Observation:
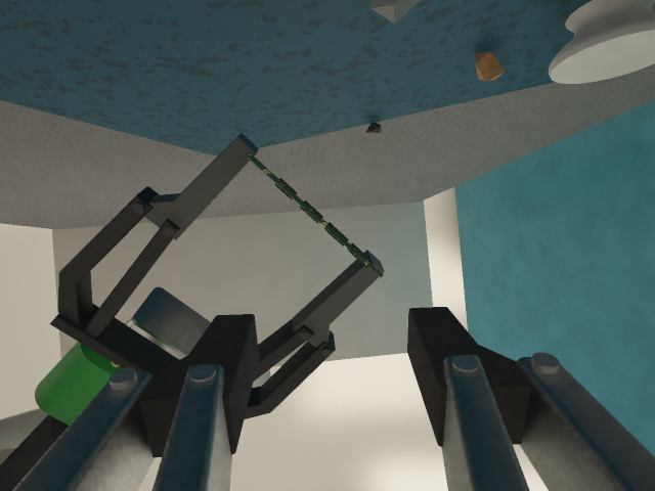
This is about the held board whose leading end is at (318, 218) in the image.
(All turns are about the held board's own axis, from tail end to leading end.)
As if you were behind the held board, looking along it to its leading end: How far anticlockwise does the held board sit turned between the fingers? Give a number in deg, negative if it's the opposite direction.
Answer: 0
